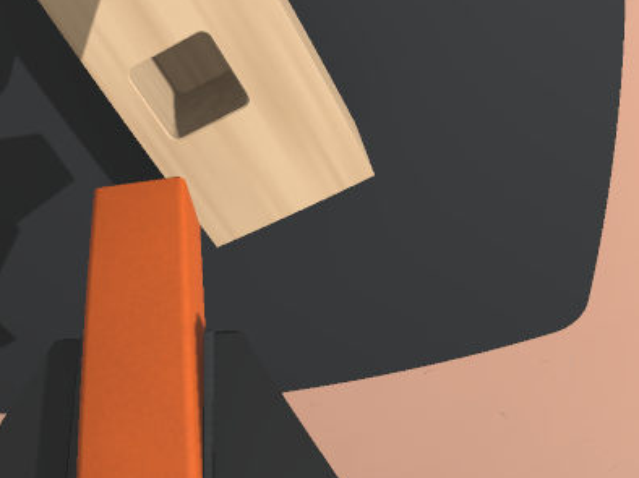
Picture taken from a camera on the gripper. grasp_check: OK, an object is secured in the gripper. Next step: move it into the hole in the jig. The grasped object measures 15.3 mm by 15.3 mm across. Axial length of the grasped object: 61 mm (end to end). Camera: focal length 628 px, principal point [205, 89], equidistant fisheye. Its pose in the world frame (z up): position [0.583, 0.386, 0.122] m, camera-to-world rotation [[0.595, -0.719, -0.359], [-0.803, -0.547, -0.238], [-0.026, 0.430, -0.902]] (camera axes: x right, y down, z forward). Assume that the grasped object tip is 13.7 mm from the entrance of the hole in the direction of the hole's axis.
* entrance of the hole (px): [188, 88]
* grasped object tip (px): [148, 206]
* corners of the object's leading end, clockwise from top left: [99, 187], [179, 176], [195, 223], [121, 232]
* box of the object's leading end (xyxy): [99, 176, 195, 232]
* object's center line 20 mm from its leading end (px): [147, 310]
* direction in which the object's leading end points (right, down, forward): [-0.05, -0.68, 0.73]
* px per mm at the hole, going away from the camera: 5.1
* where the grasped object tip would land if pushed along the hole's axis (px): [156, 163]
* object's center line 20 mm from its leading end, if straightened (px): [135, 286]
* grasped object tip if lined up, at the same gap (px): [184, 125]
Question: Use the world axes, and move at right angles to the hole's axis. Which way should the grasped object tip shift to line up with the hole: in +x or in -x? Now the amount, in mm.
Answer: 16.5 mm +x
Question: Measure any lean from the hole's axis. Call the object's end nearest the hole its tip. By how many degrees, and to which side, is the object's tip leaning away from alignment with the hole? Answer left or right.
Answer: 6.7 degrees, left
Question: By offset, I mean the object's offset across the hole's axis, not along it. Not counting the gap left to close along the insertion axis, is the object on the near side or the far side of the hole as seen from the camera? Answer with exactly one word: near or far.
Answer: far
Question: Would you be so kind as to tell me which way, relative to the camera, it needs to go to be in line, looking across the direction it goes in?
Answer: Toward the camera
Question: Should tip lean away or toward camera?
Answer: away
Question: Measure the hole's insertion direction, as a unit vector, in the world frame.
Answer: [0.00, 0.00, -1.00]
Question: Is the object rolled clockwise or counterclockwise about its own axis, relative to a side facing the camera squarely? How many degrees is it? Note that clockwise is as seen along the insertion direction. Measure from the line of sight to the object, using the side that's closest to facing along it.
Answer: 14.3° counterclockwise
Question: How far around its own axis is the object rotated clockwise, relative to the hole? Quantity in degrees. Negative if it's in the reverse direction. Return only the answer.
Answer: +20.5
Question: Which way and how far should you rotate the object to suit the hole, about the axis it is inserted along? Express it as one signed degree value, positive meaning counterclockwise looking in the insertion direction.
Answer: +20.5°
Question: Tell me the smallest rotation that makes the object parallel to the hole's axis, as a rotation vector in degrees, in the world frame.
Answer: [-14, 11, 0]
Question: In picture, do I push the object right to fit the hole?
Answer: Yes
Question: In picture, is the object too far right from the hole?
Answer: No
